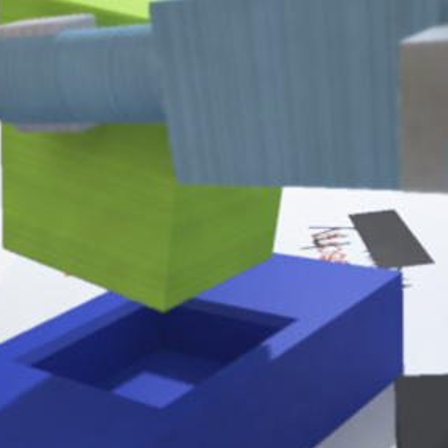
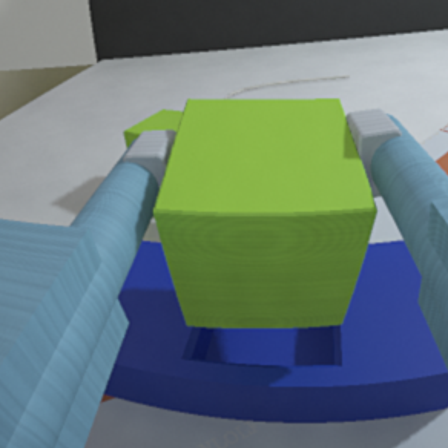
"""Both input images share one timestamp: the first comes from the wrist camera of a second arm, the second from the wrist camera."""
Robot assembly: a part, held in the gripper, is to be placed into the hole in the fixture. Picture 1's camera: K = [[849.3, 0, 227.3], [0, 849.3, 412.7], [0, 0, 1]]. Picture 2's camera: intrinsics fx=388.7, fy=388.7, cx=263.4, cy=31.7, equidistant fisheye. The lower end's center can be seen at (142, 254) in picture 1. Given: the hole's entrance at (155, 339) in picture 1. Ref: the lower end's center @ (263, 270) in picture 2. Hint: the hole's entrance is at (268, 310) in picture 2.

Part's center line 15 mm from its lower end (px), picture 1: (147, 182)
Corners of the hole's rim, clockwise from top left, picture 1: (23, 359), (152, 293), (286, 320), (160, 401)
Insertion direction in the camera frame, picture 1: [0.11, 0.87, 0.48]
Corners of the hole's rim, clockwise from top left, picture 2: (218, 267), (331, 267), (334, 361), (189, 354)
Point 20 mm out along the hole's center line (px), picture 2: (262, 268)
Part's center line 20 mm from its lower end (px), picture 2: (264, 228)
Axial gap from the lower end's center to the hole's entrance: 19.0 mm
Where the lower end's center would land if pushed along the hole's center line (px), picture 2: (269, 310)
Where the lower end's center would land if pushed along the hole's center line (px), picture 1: (156, 338)

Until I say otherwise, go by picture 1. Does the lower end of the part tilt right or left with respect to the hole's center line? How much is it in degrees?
13° left

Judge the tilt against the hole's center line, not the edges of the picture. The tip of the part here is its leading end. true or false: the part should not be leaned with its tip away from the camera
true

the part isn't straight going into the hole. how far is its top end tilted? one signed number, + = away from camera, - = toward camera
-4°

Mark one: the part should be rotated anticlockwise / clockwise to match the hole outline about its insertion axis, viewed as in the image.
clockwise

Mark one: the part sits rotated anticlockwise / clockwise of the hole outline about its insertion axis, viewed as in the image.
anticlockwise

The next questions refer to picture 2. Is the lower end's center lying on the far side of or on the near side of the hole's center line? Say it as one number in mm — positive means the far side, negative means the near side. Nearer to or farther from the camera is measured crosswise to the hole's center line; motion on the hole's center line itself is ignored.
0.2
